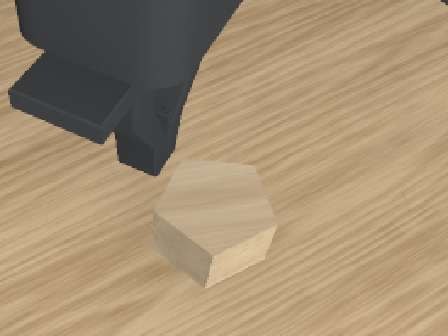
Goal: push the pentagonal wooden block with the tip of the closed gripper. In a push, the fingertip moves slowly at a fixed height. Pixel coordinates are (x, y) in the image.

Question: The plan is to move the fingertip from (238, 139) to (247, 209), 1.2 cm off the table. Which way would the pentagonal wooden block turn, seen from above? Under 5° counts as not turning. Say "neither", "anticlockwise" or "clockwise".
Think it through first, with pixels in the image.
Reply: In the image, it goes mostly down.
The center of mass is at (212, 220).
The push's line passes right of the center of mass.
Pushing down, right of the center of mass, turns it clockwise.
Answer: clockwise
